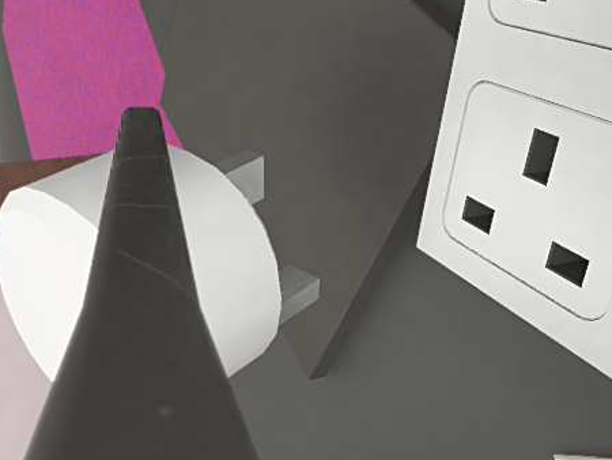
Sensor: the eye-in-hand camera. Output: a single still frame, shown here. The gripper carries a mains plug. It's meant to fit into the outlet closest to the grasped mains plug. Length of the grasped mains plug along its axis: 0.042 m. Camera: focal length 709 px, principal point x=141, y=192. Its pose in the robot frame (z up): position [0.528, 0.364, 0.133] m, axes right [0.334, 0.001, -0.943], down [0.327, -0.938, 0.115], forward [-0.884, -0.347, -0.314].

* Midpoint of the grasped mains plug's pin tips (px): x=256, y=211
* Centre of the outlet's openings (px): x=530, y=193
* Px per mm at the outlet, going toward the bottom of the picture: 5.2
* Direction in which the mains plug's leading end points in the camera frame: [0.76, -0.35, 0.55]
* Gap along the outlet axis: 54.8 mm
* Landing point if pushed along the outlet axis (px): x=499, y=177
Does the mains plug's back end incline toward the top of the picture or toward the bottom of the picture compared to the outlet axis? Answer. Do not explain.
Down
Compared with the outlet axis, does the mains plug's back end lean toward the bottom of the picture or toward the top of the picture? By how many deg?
Down, 15.8 deg
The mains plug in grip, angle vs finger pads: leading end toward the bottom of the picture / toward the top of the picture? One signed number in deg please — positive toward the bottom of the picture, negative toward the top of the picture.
-5.5
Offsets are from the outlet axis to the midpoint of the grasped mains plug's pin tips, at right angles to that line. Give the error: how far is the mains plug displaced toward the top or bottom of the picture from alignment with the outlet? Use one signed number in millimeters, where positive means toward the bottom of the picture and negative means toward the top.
-3.9 mm
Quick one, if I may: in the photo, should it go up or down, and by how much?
Down, 3.9 mm
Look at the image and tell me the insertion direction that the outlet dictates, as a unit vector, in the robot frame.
[0.00, 0.00, -1.00]
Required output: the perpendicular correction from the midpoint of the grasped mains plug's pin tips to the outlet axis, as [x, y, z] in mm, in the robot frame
[7.7, -0.7, 0.0]
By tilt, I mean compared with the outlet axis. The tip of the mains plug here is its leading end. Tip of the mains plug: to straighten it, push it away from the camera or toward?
Toward
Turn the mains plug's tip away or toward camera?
toward
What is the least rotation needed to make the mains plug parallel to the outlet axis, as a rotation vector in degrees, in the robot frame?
[-8, -20, 0]
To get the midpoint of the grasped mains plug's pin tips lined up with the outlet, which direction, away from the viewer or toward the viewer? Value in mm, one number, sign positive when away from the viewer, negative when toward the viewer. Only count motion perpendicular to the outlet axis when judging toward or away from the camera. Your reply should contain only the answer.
-6.7
